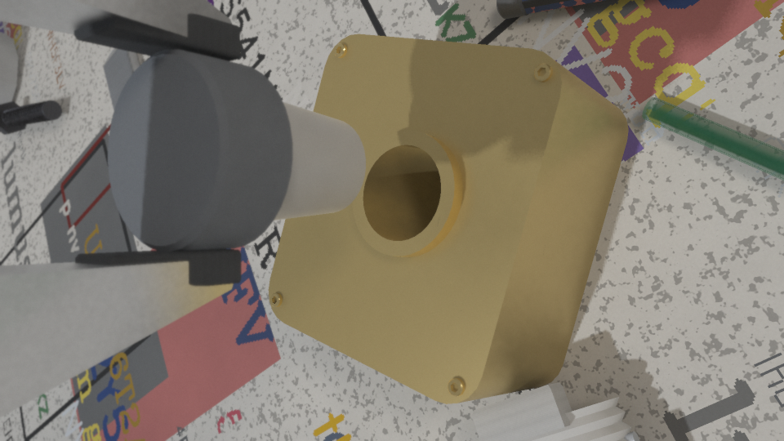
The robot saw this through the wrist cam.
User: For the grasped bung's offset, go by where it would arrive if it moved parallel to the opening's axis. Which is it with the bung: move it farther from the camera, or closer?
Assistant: Move it farther from the camera, 1.4 mm.
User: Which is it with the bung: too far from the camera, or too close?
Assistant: Too close to the camera, 1.4 mm.
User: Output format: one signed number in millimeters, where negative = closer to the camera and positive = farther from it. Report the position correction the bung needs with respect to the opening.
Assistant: 1.4
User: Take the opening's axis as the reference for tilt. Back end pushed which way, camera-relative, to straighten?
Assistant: Away from the camera.
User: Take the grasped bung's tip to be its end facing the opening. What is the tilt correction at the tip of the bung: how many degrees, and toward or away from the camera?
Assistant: 2° toward the camera
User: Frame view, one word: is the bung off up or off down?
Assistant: up
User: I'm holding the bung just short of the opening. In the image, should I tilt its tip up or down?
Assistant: Down
